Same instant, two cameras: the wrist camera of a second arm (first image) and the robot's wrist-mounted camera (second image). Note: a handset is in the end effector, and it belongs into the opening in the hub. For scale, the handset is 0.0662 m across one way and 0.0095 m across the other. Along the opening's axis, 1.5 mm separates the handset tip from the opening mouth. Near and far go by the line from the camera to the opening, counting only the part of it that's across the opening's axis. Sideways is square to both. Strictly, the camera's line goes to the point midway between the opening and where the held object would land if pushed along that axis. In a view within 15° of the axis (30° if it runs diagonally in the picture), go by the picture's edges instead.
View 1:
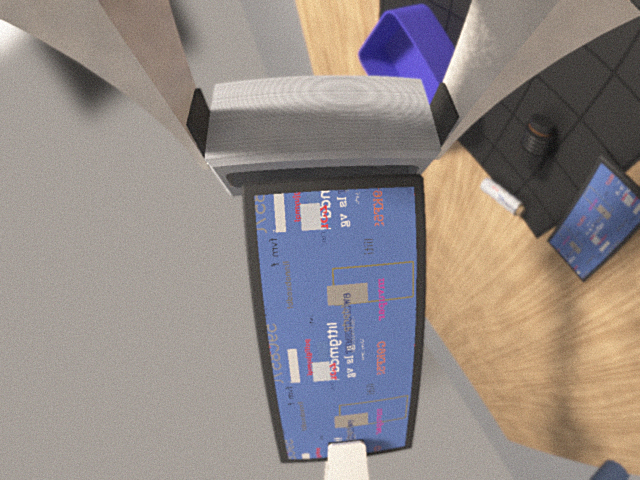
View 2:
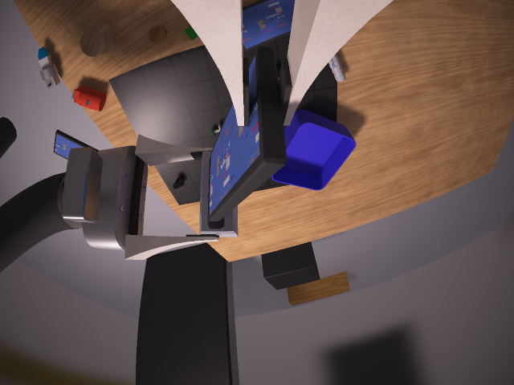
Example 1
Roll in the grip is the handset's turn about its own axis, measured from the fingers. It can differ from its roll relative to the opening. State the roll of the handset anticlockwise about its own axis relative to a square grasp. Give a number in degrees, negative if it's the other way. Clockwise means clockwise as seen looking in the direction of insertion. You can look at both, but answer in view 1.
0

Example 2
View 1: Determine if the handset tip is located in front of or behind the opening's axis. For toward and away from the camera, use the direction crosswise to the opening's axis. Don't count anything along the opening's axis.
In front

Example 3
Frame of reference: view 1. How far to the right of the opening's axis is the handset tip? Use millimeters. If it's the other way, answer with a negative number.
3.8

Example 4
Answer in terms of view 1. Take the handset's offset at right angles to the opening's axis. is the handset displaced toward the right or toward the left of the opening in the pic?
toward the right

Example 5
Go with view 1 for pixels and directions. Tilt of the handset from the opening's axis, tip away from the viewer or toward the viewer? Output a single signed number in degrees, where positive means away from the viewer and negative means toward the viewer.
-18

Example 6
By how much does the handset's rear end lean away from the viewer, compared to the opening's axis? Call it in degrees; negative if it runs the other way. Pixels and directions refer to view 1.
18

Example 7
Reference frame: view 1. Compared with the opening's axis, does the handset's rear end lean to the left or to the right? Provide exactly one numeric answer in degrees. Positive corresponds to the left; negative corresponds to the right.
1

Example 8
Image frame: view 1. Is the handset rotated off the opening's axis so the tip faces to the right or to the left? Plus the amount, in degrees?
1 degree right
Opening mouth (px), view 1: (323, 175)
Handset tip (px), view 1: (334, 177)
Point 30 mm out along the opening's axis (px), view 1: (329, 257)
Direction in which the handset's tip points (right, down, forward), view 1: [-0.06, -0.99, -0.09]
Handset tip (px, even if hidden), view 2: (214, 185)
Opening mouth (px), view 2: (216, 190)
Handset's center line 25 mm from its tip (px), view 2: (219, 176)
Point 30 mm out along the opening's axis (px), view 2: (211, 179)
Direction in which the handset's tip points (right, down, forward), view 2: [-0.34, 0.30, 0.89]
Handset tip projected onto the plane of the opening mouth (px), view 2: (214, 186)
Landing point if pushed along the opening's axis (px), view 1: (333, 173)
